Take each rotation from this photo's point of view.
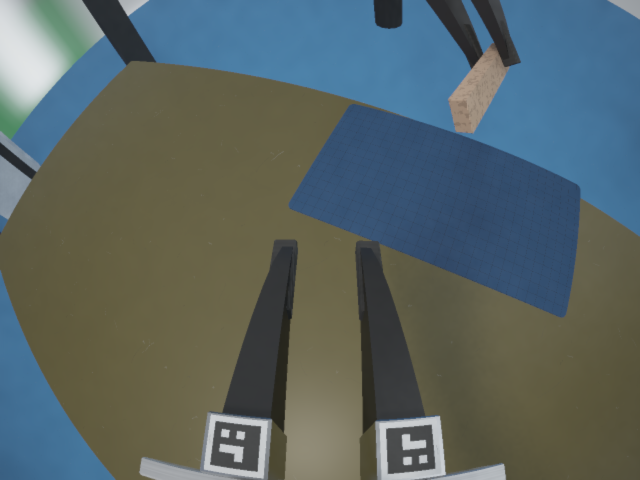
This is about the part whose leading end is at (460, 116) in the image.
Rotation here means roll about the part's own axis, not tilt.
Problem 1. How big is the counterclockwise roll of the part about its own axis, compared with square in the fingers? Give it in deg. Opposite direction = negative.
-18
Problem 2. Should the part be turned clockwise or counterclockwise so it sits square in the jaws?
counterclockwise
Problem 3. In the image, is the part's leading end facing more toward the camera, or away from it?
toward
